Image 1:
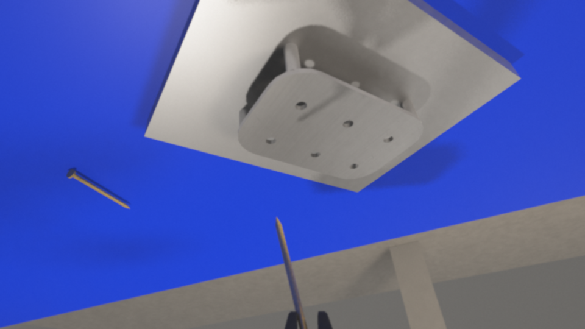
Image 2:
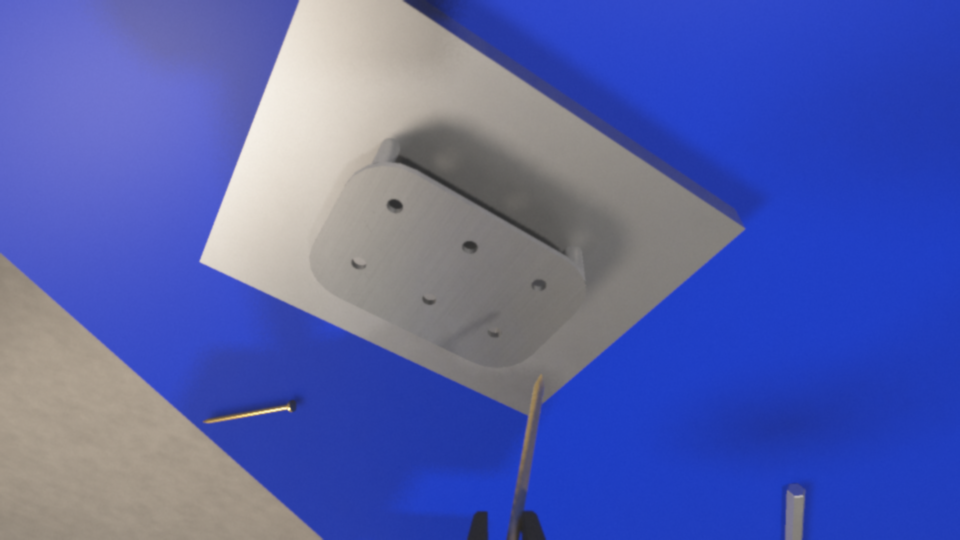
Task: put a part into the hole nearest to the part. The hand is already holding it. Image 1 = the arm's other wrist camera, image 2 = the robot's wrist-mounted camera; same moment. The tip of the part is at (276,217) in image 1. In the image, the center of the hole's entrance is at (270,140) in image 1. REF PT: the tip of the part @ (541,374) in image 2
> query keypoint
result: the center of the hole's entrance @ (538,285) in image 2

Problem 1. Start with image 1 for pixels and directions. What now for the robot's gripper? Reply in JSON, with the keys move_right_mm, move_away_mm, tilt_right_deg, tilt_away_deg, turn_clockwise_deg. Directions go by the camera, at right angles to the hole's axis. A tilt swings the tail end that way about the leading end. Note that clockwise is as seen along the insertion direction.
{"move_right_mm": 0.0, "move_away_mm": -1.4, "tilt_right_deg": -8, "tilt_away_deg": 3, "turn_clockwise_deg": 0}
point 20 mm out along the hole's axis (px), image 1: (274,184)
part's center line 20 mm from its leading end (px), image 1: (290,273)
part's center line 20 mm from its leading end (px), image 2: (527,455)
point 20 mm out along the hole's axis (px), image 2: (540,338)
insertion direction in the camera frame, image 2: [0.08, -0.61, 0.79]
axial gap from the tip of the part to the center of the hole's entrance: 32.3 mm
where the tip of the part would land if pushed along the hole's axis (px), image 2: (539,281)
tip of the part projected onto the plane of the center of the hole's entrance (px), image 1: (271,142)

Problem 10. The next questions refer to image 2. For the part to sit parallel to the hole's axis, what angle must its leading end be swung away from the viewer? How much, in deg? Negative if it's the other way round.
+2

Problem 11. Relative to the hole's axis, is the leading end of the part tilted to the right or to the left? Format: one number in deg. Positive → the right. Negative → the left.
+9

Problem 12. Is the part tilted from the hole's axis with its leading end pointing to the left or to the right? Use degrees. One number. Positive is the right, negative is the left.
+9
